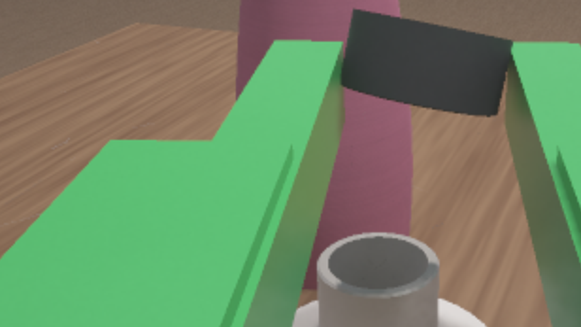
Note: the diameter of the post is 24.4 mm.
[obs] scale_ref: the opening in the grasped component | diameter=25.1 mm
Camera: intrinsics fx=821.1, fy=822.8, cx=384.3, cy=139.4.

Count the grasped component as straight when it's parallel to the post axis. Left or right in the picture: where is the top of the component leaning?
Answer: Right
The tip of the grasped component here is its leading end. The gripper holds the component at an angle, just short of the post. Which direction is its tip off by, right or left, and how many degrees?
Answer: Left, 11 degrees
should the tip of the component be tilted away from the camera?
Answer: yes
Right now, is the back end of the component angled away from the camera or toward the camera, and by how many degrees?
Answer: Away from the camera, 15 degrees
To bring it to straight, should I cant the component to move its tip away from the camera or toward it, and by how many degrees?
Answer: Tip away from the camera, 15°
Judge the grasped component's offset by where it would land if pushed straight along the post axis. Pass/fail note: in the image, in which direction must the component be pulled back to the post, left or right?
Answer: Left
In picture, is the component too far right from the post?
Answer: Yes
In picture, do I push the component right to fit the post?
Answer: No
